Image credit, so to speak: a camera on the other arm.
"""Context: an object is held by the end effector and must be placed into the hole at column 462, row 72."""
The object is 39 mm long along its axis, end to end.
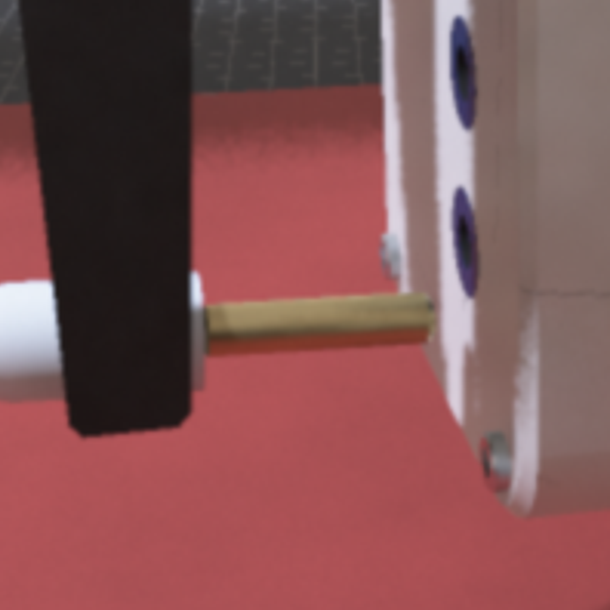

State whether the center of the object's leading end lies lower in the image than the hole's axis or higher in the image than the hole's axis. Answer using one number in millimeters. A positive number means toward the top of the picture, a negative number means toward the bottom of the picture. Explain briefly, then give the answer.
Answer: Tip at (431, 317), hole at (462, 72)
Gap along the axis ≈ 3.0 mm
Pushed straight in, it lands at (470, 313)
Its miss has a component of 240.4 px toward the bottom of the picture
Scale that way ≈ 13.16 px/mm
Offset = 240.4 / 13.16 = 18.3 mm
So: -18.3
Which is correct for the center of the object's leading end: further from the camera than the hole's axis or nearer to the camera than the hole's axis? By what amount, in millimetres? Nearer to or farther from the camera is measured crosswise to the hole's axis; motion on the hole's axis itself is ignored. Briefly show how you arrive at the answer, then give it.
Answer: Tip at (431, 317), hole at (462, 72)
Gap along the axis ≈ 3.0 mm
Pushed straight in, it lands at (470, 313)
Its miss has a component of 15.9 px further from the camera
Scale that way ≈ 2.8 px/mm
Offset = 15.9 / 2.8 = 5.7 mm
So: Further, 5.7 mm
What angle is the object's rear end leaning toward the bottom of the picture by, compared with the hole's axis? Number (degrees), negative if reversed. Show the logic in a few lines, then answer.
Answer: Tip at (431, 317)
30 mm back along its center line: (41, 341)
If it were straight, that would be at (42, 354)
The difference has a component of 13.7 px toward the top of the picture
At about 13.34 px/mm, that's 13.7 / 13.34 = 1.0 mm
Its rear end leans asin(1.0 / 30) = 2° that way, so its tip points toward the bottom of the picture
So: -2
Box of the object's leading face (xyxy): [427, 299, 435, 335]
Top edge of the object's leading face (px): (430, 299)
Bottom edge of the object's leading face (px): (432, 335)
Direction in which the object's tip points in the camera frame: [0.99, -0.05, 0.11]
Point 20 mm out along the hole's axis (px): (197, 94)
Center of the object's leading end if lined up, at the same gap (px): (423, 76)
